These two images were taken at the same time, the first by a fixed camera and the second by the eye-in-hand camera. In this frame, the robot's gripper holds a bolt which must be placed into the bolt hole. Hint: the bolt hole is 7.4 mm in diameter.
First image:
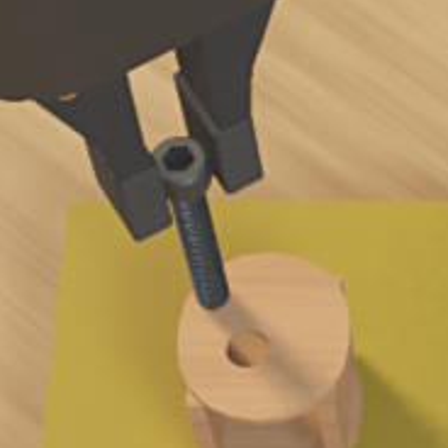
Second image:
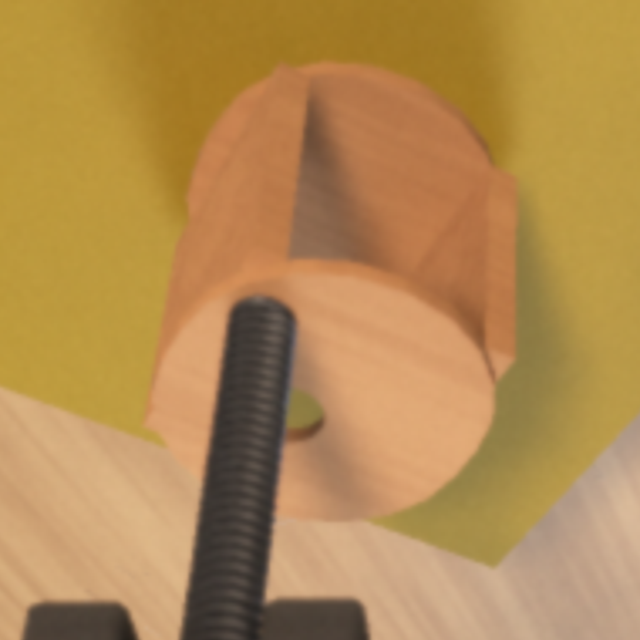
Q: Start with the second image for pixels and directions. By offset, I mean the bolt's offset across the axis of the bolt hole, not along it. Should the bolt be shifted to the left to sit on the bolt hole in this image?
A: No

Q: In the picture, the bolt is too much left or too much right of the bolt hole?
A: Too much left

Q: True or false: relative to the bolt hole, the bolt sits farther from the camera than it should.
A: False

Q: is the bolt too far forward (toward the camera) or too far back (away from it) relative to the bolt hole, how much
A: too far forward, 11.5 mm

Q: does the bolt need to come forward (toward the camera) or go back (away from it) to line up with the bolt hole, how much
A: back, 11.5 mm
